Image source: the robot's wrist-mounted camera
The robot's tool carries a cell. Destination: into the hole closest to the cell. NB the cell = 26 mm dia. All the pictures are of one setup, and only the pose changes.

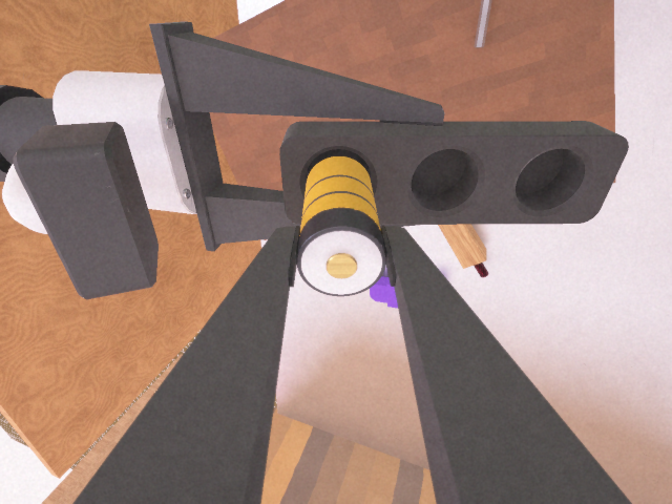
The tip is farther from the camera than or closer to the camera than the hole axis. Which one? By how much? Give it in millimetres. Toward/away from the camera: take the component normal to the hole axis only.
0.0 mm

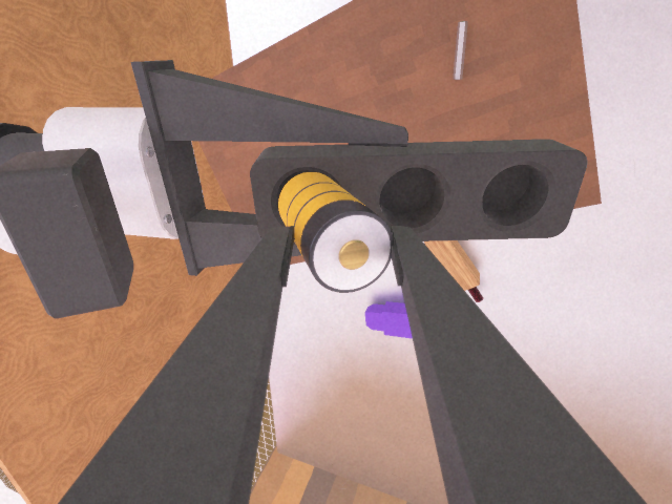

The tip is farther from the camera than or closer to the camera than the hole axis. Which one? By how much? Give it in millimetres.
2.2 mm closer

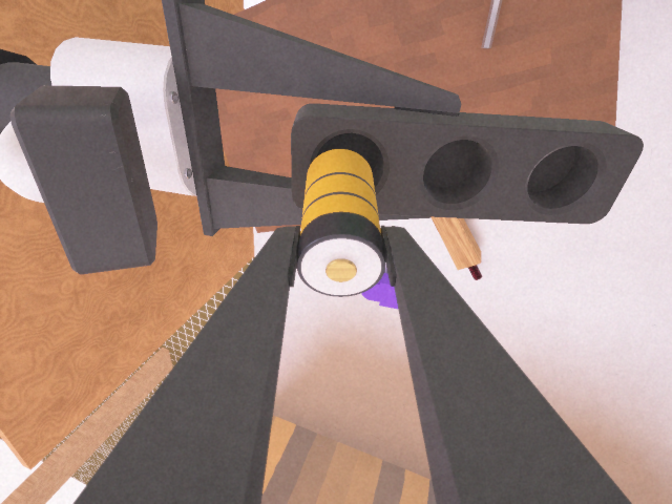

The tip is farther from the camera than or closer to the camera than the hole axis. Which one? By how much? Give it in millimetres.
2.8 mm farther

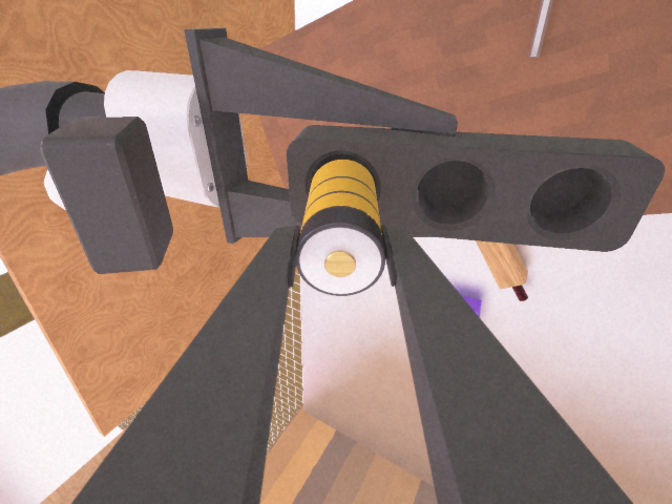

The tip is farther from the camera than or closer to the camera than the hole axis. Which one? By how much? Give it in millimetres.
0.7 mm closer

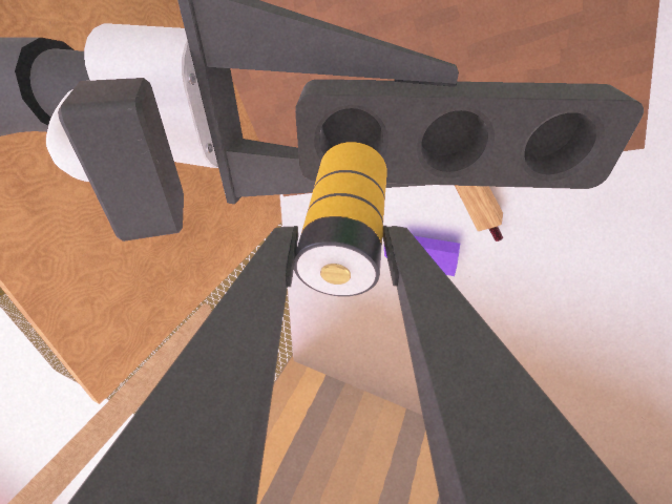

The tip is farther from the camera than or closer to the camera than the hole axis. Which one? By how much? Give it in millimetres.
2.4 mm farther

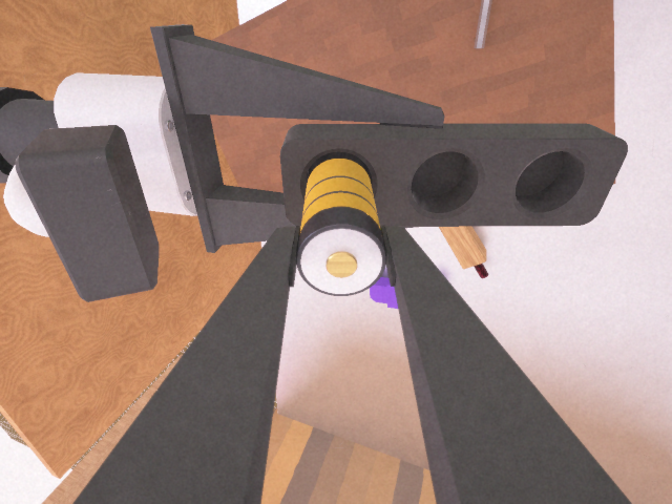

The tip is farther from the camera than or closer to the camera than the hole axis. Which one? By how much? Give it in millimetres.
0.0 mm

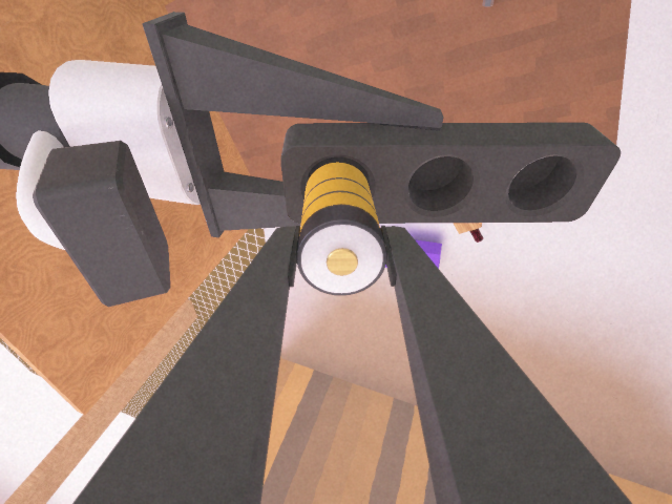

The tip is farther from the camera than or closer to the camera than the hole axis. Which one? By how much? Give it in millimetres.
2.0 mm closer

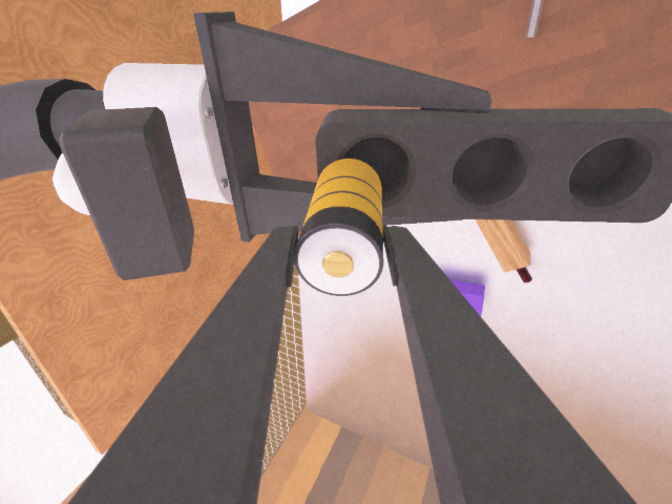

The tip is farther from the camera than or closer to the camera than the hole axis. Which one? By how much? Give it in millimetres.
7.0 mm farther
